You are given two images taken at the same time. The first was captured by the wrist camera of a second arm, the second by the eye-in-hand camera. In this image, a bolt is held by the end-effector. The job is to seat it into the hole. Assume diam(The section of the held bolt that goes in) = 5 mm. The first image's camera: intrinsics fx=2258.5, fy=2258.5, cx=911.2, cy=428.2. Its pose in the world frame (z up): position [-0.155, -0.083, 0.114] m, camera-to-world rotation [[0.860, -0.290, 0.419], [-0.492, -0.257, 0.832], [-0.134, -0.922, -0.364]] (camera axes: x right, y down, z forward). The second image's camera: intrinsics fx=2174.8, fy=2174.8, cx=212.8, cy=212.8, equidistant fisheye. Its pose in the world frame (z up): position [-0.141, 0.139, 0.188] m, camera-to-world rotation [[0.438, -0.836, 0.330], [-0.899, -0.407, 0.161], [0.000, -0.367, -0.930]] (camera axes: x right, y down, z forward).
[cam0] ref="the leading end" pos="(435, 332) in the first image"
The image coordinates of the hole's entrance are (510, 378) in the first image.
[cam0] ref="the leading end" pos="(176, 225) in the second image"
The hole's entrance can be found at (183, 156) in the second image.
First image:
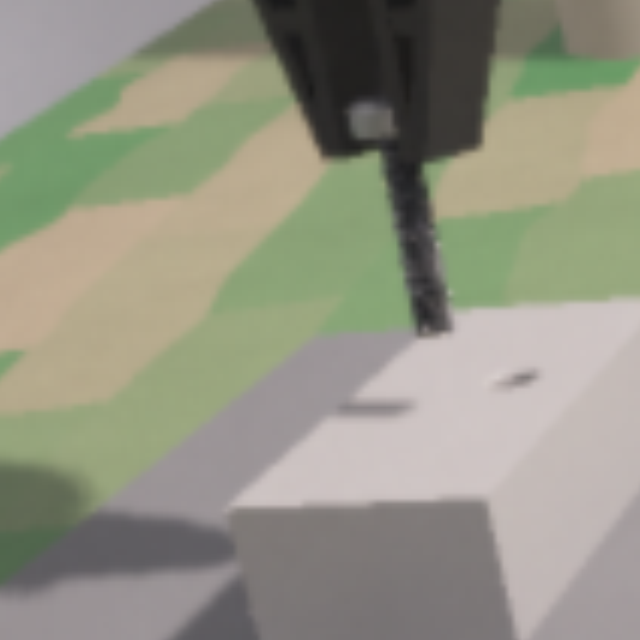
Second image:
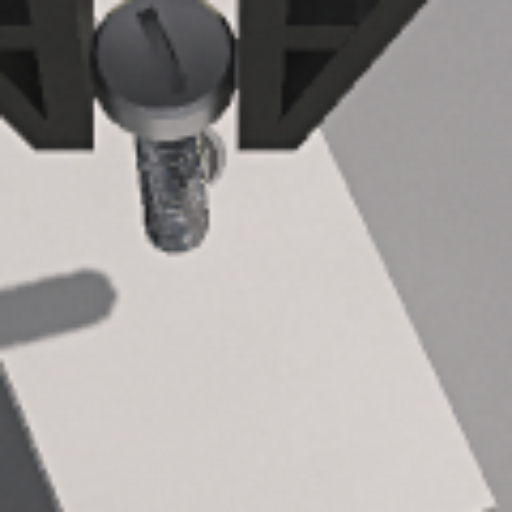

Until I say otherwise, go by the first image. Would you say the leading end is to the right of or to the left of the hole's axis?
Left
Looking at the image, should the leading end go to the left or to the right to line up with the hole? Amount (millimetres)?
7.4 mm right
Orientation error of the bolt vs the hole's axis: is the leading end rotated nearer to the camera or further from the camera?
Nearer
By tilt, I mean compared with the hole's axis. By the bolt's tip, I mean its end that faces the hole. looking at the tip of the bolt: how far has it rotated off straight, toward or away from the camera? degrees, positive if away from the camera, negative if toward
-2.3°
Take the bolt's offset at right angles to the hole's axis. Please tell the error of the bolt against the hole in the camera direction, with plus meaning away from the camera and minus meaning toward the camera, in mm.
-6.2 mm
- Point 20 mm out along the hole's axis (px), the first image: (477, 221)
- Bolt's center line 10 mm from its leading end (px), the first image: (419, 249)
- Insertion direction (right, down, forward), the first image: [0.13, 0.92, 0.36]
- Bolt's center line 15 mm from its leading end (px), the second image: (169, 137)
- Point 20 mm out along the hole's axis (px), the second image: (179, 48)
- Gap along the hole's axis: 9.5 mm
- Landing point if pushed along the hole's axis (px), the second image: (178, 268)
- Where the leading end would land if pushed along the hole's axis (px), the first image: (452, 407)
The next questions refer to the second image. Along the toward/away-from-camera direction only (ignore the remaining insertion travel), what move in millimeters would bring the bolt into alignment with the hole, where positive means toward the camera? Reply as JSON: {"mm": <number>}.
{"mm": -9.6}
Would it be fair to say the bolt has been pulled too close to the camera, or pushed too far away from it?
pulled
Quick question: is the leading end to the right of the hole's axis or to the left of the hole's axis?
Left
